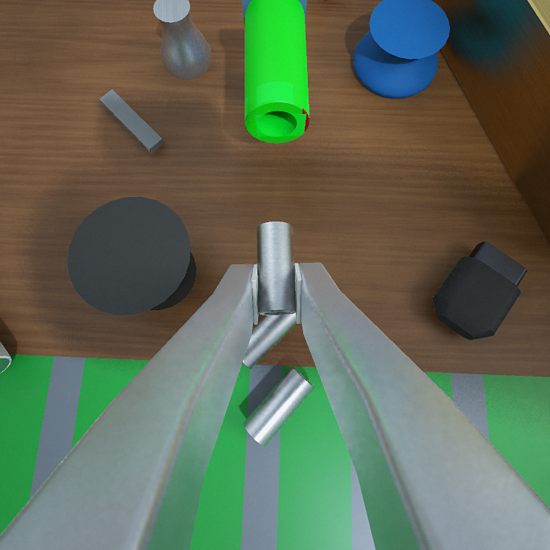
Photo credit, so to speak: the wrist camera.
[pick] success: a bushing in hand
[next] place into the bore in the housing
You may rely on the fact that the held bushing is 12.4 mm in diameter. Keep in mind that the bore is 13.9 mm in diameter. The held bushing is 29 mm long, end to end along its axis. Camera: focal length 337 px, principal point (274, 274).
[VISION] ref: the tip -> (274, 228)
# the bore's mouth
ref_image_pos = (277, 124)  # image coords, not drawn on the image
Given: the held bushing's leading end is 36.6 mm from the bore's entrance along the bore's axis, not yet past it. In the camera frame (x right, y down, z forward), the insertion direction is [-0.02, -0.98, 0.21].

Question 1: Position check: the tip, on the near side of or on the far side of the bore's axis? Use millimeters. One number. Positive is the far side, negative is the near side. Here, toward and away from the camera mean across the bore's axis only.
5.4
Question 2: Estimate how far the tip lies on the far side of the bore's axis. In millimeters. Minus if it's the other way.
5.4
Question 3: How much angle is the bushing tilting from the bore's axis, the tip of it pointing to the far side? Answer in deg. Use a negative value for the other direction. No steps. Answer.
0.6
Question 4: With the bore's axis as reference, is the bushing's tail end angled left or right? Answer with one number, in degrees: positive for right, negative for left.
0.7
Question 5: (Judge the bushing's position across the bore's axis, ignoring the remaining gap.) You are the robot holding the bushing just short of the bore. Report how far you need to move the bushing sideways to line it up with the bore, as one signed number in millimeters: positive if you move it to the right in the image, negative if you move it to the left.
+1.7 mm
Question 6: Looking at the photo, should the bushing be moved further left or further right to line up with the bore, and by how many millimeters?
Further right, 1.7 mm
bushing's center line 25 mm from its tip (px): (276, 300)
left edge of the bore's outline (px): (257, 125)
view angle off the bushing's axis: 69.2°
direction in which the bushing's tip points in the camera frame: [-0.03, -0.97, 0.22]
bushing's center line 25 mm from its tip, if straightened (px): (276, 300)
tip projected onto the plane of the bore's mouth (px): (272, 134)
